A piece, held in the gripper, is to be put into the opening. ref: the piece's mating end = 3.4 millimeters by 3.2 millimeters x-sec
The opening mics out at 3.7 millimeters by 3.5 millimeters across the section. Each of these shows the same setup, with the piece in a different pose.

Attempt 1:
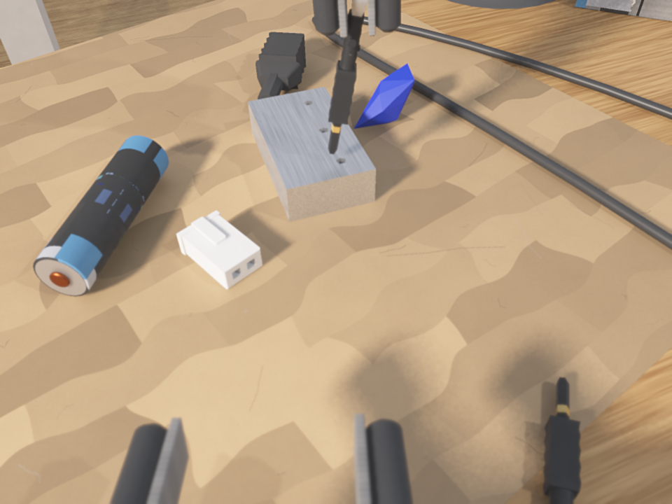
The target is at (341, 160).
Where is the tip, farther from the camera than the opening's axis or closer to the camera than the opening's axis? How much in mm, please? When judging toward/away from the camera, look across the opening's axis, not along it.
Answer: 1.2 mm closer
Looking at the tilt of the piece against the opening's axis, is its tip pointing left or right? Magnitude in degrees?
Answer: 10 deg left
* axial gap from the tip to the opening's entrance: 4.6 mm

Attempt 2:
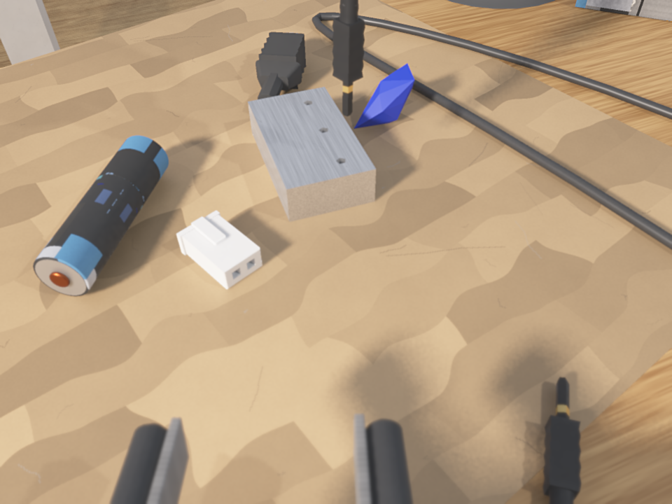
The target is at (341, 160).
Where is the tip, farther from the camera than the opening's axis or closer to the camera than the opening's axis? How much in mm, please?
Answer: 0.5 mm closer
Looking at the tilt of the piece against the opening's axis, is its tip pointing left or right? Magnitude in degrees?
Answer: 1 deg left
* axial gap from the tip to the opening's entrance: 19.9 mm

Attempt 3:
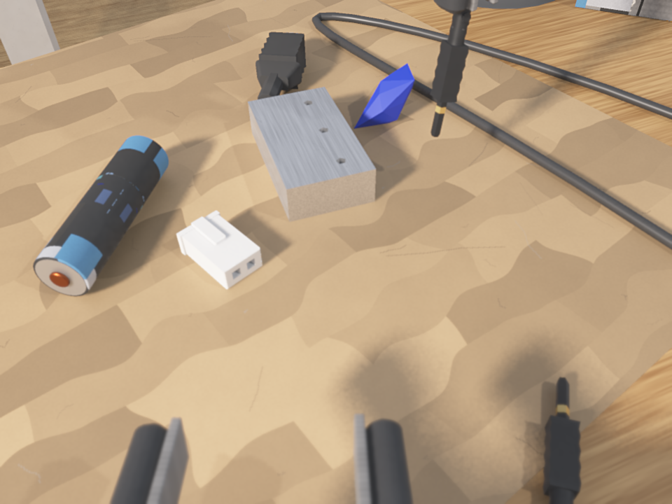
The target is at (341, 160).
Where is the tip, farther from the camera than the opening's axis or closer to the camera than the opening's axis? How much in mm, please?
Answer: 6.7 mm farther
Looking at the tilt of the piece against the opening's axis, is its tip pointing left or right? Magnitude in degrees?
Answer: 6 deg left
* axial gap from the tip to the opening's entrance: 7.8 mm
